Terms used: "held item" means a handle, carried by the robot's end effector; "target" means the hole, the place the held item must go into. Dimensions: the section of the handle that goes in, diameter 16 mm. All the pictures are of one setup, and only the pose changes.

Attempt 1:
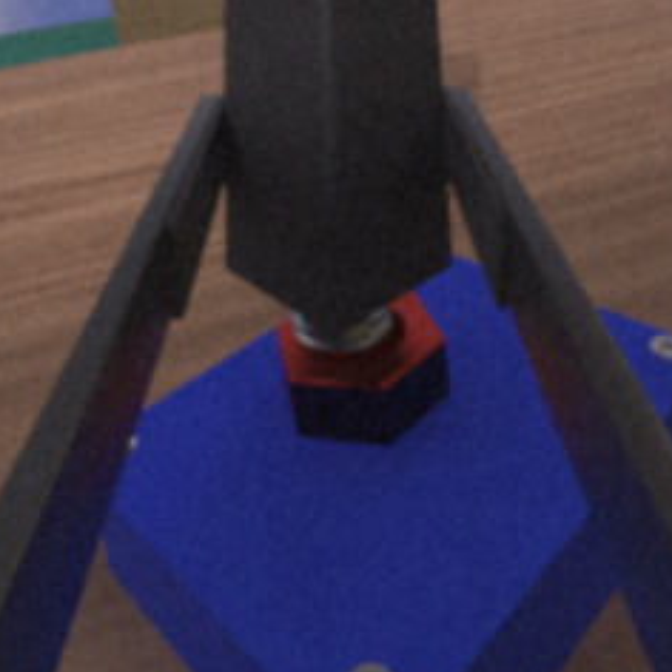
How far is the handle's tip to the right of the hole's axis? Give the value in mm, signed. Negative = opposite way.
-2.4

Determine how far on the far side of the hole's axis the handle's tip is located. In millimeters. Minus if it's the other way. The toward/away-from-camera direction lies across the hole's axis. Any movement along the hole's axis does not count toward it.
1.2

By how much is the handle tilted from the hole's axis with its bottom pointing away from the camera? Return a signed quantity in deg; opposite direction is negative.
1
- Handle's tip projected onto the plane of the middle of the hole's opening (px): [341, 329]

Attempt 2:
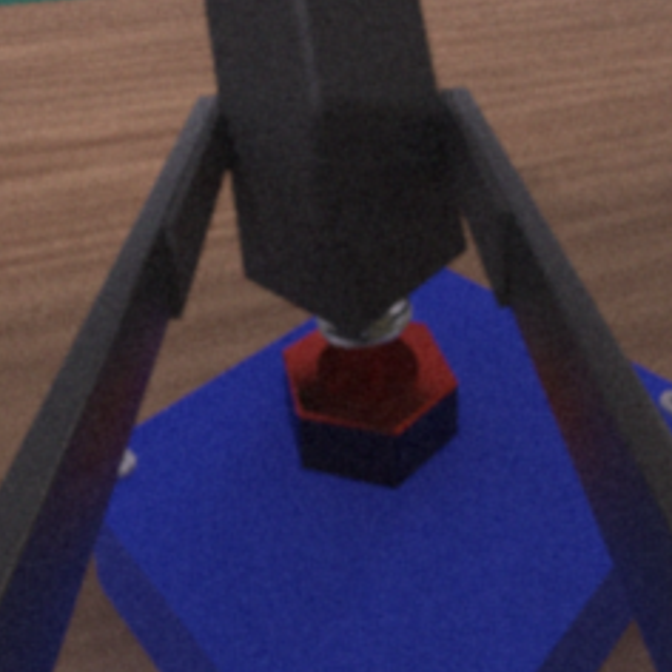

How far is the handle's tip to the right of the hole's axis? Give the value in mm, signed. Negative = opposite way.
-0.3

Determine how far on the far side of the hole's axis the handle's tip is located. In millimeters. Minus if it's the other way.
5.9

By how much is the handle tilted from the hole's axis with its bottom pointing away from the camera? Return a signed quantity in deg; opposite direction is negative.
-1
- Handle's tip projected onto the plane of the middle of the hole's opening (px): [365, 339]

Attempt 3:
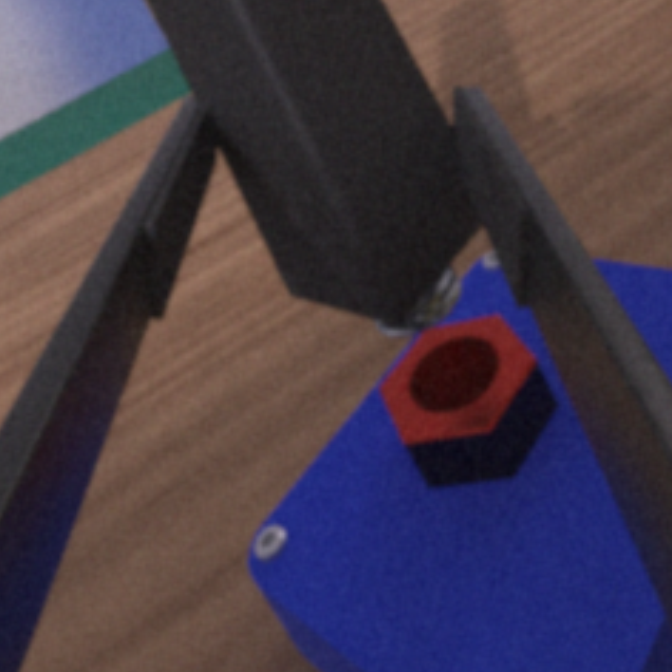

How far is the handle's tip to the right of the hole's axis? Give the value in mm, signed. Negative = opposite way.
0.1

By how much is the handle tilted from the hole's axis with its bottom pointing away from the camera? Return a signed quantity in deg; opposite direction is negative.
0
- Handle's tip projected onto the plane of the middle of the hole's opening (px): [453, 372]

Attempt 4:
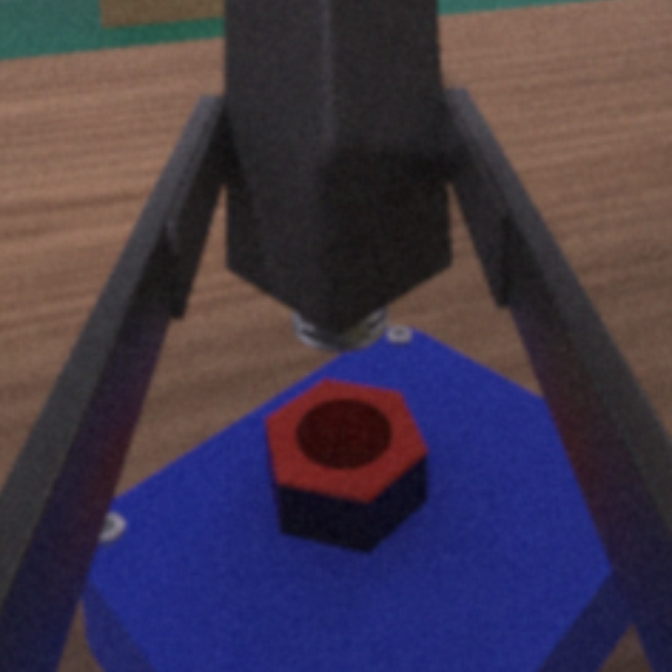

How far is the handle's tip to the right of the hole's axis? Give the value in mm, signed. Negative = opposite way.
0.0

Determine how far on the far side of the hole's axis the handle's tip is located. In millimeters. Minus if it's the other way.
0.0

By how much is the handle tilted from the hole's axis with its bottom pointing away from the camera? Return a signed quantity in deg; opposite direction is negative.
0
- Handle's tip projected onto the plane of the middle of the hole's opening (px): [343, 432]

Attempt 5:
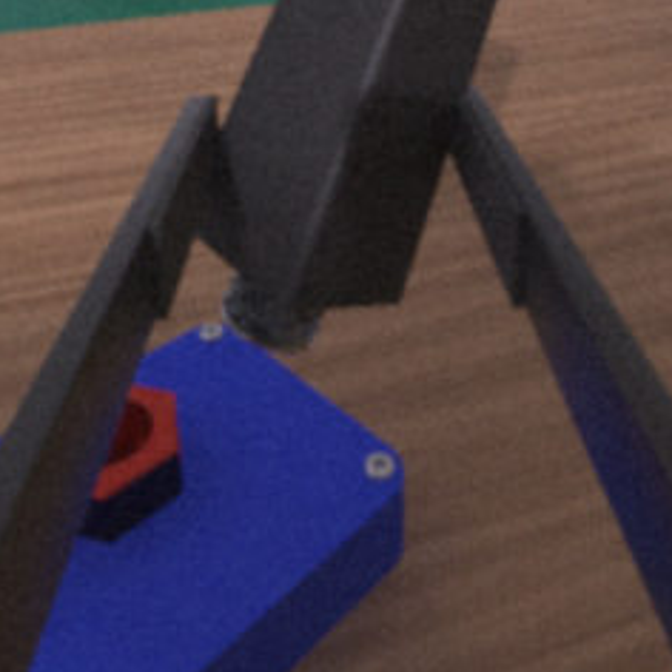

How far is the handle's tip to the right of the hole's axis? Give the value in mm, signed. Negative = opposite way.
27.1

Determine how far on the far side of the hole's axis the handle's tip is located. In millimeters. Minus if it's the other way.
-21.5

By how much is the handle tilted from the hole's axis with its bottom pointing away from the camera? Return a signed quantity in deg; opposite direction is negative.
-8
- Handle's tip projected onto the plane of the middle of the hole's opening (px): [275, 493]

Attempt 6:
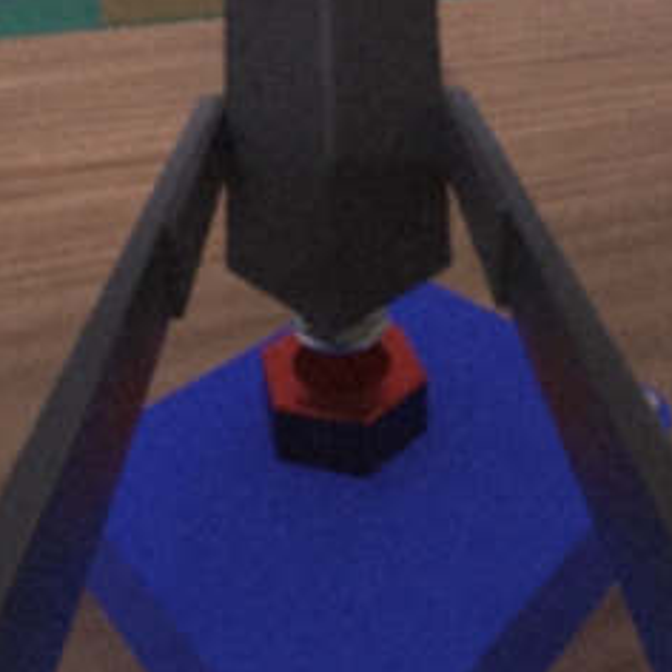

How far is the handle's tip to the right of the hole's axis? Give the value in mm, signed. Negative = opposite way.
-0.1

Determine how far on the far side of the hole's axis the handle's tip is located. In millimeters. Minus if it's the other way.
0.0

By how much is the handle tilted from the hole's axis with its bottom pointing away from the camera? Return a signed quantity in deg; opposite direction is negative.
0
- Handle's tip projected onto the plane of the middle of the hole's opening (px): [341, 361]

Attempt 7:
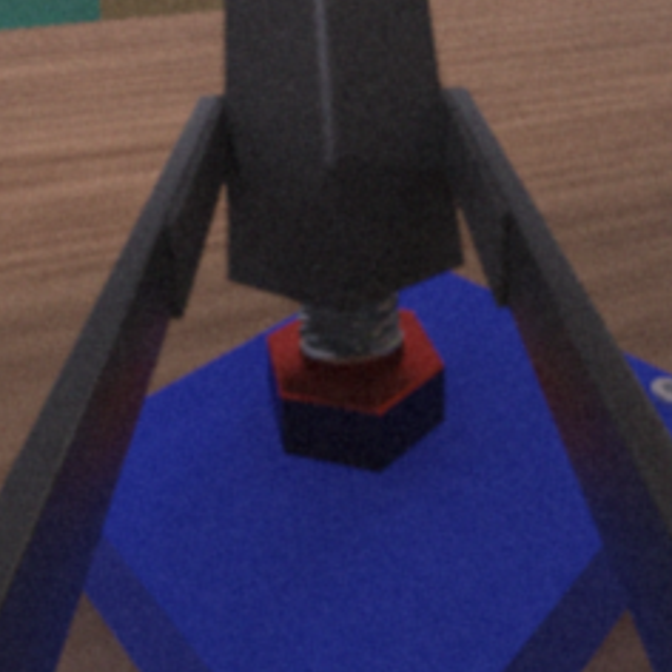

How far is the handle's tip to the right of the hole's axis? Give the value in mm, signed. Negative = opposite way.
-0.2

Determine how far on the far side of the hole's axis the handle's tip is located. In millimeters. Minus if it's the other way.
-1.8

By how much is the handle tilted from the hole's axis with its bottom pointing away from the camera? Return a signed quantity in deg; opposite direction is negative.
-14
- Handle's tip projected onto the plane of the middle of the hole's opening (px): [351, 355]
